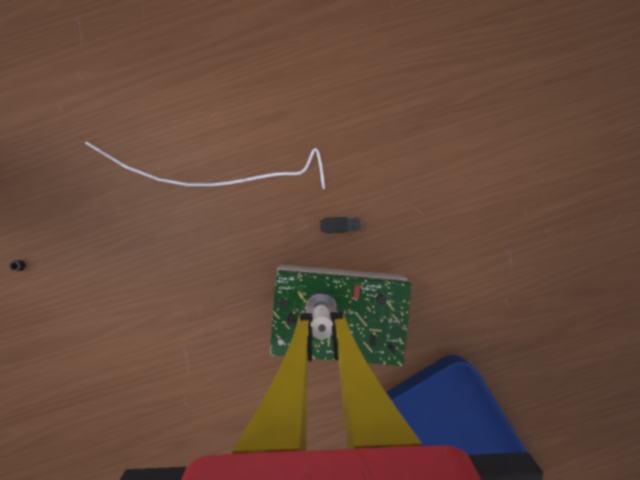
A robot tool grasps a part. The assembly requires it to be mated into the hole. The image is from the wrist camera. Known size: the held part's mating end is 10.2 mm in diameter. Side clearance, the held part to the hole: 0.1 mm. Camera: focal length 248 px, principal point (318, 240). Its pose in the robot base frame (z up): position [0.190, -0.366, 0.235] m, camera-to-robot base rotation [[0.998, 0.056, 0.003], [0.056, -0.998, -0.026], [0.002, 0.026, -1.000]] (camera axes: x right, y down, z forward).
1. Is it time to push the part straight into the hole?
Yes. It's lined up and straight, so guide it straight in.
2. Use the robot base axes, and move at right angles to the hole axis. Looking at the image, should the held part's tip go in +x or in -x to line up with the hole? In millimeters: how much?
0.0 mm
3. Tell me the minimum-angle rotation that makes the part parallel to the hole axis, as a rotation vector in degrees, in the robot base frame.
[0, 0, 0]
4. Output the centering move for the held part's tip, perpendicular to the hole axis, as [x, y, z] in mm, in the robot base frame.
[0.0, 0.0, 0.0]
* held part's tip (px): (321, 311)
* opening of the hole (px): (321, 309)
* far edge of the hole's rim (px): (321, 316)
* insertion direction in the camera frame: [0.00, -0.03, 1.00]
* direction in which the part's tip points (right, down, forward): [0.00, -0.03, 1.00]
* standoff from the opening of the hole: 6.1 mm
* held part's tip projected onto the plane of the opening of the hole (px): (321, 309)
